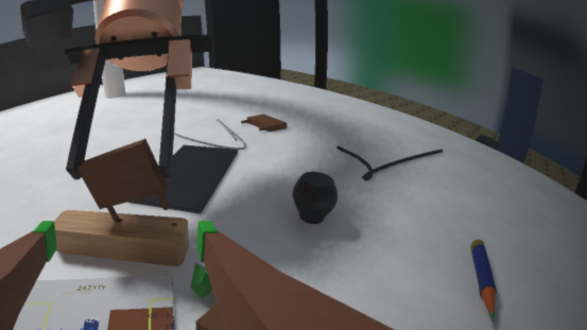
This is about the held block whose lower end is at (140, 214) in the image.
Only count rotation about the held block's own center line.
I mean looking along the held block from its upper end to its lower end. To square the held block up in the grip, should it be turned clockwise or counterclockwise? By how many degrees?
counterclockwise, 9 degrees
